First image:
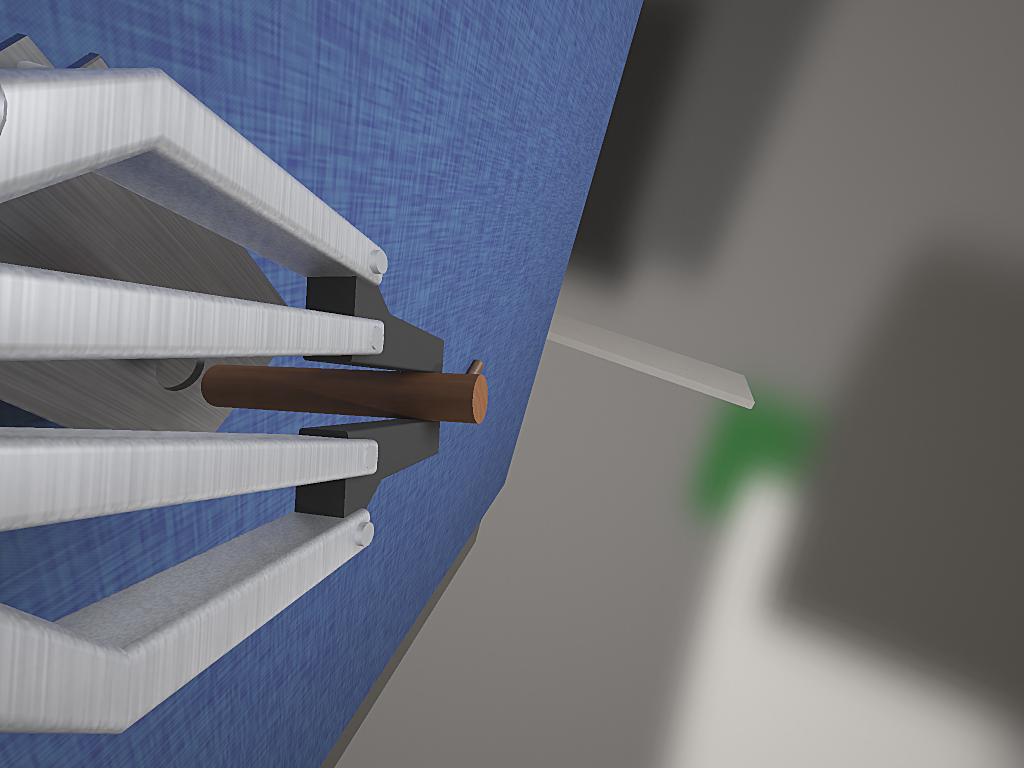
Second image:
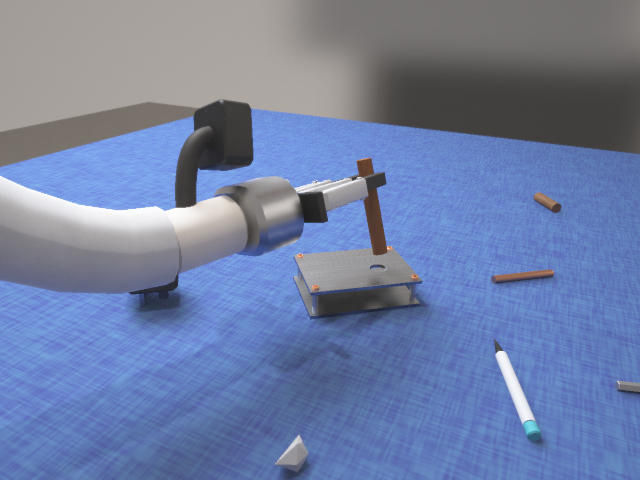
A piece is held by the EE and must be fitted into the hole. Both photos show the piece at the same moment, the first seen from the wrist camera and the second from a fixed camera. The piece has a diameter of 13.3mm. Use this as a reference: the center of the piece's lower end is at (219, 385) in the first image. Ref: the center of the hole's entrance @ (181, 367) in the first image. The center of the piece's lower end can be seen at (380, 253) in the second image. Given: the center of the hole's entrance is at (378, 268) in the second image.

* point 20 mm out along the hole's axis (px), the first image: (230, 389)
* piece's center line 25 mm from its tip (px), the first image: (288, 389)
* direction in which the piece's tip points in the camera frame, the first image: [-0.97, -0.04, 0.24]
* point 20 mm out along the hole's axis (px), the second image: (380, 248)
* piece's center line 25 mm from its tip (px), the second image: (375, 226)
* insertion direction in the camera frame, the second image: [-0.02, 0.91, 0.42]
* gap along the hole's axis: 15.7 mm
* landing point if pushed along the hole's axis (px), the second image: (378, 268)
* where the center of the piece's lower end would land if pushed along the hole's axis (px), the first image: (181, 368)
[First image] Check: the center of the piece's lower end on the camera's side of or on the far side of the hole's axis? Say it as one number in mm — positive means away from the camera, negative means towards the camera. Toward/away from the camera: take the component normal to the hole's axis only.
0.3
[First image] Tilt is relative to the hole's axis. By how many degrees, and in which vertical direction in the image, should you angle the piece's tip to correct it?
16.4° up
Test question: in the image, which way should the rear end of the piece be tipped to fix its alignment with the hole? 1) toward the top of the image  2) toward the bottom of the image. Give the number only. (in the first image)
2
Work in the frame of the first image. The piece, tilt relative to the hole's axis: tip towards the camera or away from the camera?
away
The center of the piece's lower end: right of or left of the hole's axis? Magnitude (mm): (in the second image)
0.4 mm right
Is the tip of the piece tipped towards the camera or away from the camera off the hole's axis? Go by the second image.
towards
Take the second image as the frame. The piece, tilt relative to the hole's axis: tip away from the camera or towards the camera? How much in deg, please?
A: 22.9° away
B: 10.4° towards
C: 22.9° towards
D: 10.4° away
B
